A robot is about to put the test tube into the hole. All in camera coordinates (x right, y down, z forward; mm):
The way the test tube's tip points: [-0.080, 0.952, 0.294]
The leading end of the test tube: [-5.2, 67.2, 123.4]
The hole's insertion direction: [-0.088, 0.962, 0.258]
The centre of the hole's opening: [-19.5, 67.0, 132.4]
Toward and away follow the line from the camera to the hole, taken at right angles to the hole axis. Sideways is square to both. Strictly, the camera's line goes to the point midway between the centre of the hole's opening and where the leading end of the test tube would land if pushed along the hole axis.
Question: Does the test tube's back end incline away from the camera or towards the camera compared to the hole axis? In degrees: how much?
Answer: towards, 2.1°
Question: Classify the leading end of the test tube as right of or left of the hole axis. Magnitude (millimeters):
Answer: right, 13.7 mm
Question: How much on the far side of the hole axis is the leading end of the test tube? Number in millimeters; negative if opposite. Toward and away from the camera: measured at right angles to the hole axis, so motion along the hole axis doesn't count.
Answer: -9.2
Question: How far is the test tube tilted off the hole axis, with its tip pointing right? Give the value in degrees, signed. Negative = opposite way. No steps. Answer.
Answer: 0.5
